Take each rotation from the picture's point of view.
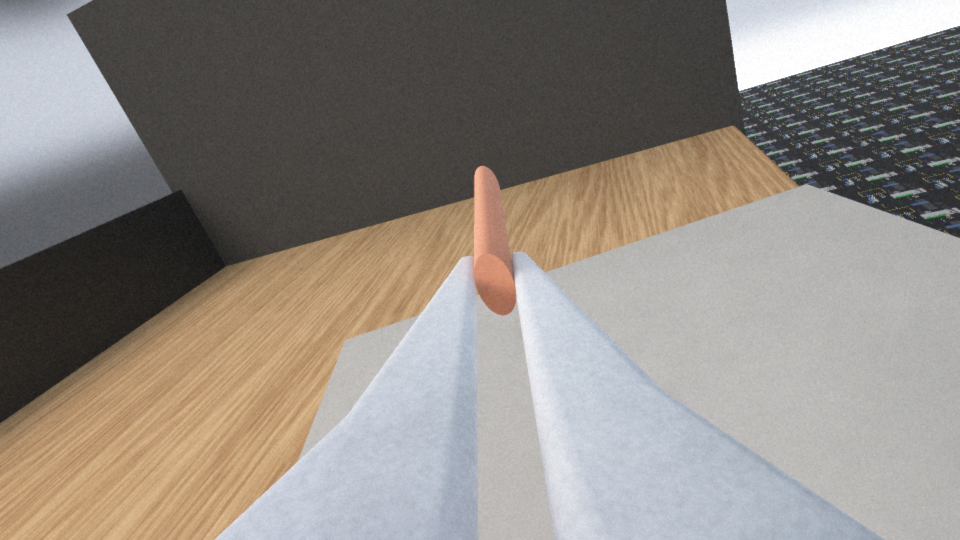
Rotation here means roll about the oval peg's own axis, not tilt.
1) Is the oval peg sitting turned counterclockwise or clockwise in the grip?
Counterclockwise
